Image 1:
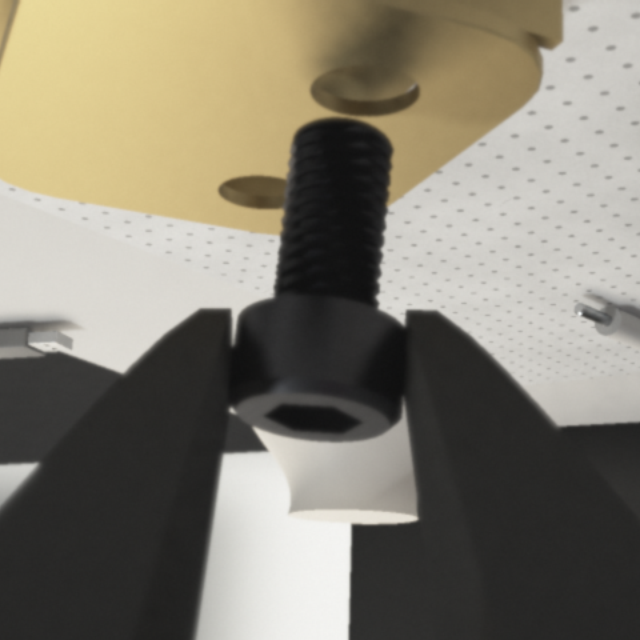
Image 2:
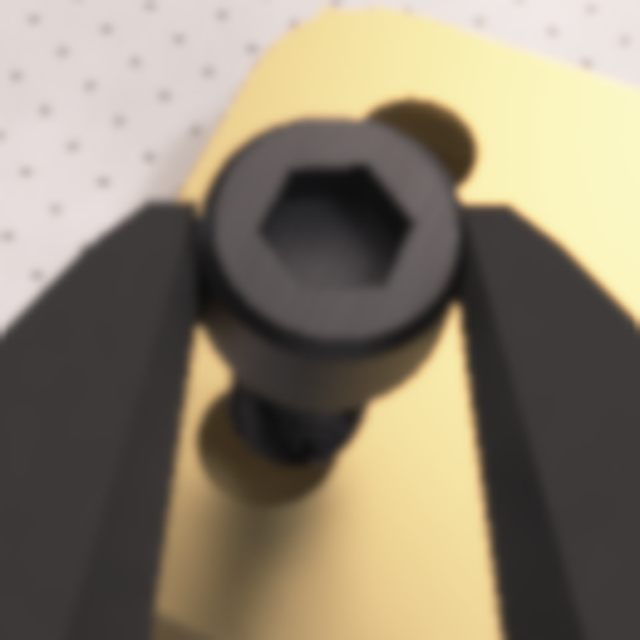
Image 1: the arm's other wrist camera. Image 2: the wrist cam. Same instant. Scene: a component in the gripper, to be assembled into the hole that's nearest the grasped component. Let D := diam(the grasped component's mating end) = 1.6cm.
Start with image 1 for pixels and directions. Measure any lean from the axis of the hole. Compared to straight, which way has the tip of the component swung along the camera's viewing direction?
Away from the camera
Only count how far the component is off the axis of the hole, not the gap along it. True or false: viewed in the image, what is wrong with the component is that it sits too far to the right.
False
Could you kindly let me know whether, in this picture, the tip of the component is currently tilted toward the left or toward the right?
The tip is tilted toward the right.
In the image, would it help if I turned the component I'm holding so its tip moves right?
No
